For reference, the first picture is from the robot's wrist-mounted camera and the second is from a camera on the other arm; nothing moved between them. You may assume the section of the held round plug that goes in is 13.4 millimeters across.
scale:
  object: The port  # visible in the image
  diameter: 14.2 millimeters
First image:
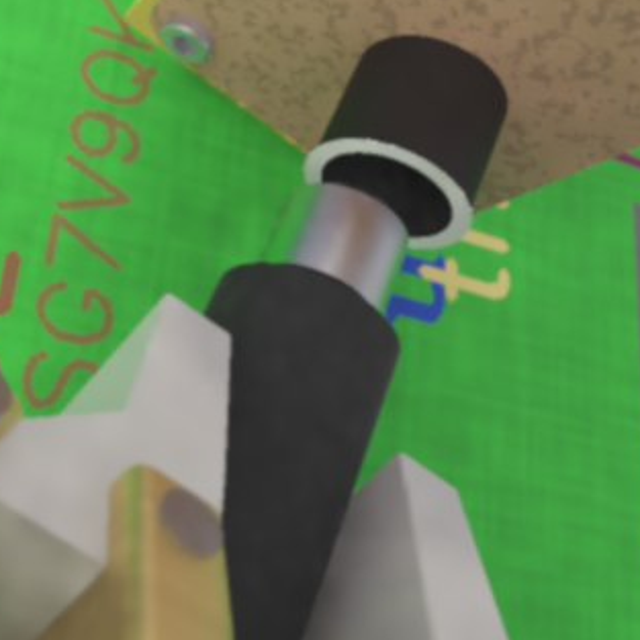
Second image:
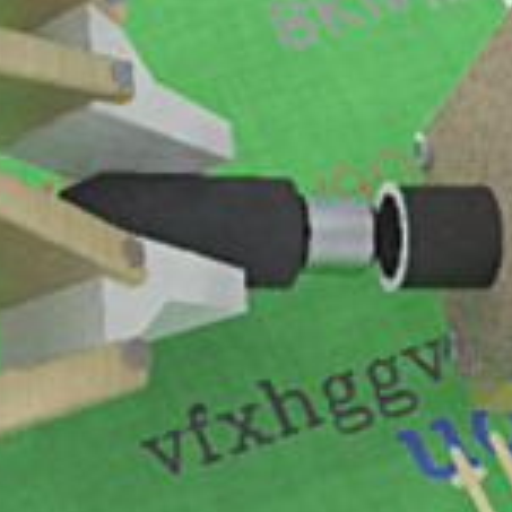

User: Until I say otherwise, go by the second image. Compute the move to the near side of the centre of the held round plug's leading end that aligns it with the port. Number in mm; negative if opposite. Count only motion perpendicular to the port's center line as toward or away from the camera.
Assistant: 4
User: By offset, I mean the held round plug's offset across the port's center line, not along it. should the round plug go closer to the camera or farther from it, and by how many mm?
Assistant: closer to the camera, 4 mm
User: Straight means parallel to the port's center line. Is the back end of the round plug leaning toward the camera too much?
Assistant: Yes
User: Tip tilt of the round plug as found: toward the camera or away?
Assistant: As found, the tip is tilted 3° away from the camera.
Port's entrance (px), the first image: [385, 196]
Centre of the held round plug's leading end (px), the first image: [351, 210]
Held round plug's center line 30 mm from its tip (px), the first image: [246, 468]
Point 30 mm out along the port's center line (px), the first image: [274, 457]
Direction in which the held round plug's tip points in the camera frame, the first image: [0.41, -0.74, 0.54]
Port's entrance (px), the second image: [389, 236]
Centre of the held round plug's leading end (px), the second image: [371, 235]
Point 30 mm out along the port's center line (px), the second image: [201, 234]
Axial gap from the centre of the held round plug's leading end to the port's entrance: 2 mm
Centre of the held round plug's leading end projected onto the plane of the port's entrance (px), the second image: [382, 235]
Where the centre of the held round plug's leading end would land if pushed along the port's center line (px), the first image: [357, 197]
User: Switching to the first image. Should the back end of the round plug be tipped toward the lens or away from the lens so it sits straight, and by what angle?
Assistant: Away from the lens, 3°
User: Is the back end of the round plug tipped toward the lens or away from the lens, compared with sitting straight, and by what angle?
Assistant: Toward the lens, 3°
